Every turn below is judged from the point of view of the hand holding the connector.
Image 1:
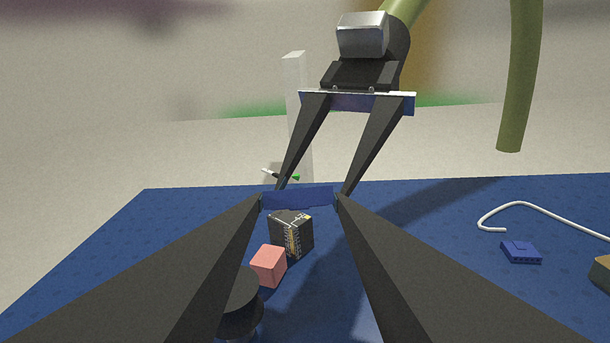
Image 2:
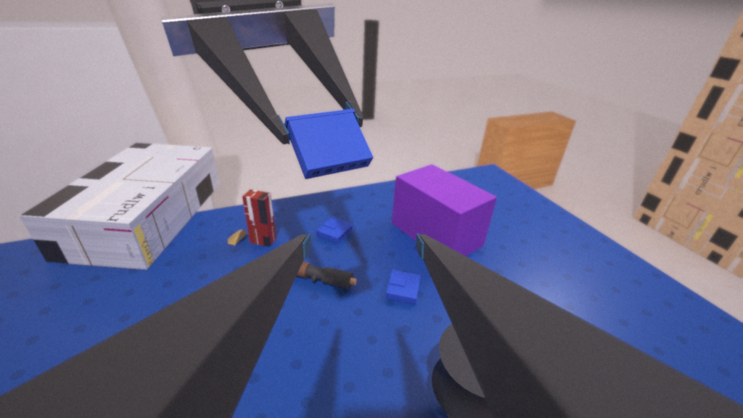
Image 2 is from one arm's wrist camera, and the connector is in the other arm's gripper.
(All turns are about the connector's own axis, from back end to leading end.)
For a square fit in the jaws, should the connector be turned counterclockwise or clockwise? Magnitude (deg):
5.0° clockwise
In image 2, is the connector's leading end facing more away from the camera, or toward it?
Toward
